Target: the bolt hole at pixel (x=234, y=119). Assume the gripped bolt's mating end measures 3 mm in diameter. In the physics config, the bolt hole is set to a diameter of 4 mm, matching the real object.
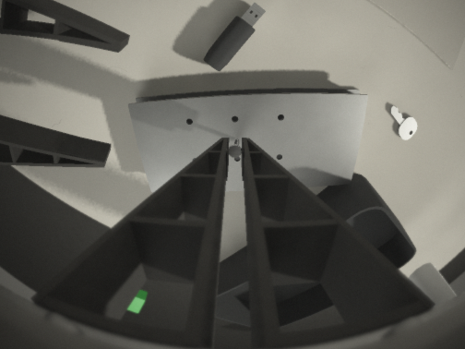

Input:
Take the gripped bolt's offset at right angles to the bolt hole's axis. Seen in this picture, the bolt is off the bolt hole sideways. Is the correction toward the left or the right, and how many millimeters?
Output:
Toward the left, 1.6 mm
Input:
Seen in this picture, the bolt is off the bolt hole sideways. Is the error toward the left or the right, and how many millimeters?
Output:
Toward the right, 1.6 mm
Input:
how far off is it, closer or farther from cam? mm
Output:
farther, 13.9 mm
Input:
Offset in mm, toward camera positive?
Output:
-13.9 mm
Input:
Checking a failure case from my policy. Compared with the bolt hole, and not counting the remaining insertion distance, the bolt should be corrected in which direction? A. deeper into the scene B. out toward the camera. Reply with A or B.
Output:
B
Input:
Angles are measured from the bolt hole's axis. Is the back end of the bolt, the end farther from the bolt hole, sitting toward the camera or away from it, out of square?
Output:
Toward the camera
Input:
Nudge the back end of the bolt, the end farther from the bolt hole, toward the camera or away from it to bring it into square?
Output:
Away from it
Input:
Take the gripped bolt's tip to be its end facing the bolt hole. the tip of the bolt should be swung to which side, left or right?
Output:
left
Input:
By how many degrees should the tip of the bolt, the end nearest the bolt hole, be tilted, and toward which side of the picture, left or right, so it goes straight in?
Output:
4° to the left
